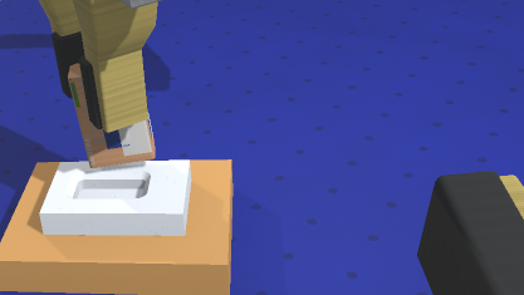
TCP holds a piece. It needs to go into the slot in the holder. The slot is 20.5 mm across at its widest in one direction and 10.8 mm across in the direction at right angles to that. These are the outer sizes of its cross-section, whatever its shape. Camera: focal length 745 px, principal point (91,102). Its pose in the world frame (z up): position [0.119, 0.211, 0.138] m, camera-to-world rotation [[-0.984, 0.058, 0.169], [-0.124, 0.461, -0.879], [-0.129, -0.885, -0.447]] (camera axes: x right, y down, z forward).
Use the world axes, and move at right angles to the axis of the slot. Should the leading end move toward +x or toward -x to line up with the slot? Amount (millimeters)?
4 mm +x

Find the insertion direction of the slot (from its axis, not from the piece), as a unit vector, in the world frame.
[0.00, 0.00, -1.00]

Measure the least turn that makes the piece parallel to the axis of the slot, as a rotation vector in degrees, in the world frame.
[0, -5, 0]

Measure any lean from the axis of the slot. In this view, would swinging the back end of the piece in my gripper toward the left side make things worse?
Yes

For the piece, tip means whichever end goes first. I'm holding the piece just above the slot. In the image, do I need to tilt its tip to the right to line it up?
No

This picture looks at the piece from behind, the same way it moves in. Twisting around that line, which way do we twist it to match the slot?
Clockwise.

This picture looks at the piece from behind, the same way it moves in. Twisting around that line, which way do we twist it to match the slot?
Clockwise.

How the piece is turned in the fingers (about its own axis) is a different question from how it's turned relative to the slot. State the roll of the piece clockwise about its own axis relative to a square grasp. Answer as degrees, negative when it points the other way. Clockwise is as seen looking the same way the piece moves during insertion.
25

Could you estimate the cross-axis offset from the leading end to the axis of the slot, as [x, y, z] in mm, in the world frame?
[3.7, 10.4, 0.0]

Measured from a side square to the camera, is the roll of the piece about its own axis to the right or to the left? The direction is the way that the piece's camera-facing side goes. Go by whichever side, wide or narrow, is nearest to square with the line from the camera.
left

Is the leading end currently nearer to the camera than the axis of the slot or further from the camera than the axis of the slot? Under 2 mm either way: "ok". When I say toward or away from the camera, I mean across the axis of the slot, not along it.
further

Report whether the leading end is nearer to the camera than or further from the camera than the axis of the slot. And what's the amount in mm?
10 mm further
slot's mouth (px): (108,184)
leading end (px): (122,155)
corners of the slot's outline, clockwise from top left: (78,174), (145,174), (140,194), (70,195)
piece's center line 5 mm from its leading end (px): (119,141)
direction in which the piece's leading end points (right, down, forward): [0.21, 0.88, 0.43]
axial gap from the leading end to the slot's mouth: 3 mm
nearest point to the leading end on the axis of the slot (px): (106,174)
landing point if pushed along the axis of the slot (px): (123,165)
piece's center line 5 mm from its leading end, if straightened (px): (120,141)
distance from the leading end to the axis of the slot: 11 mm
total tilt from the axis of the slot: 5 deg
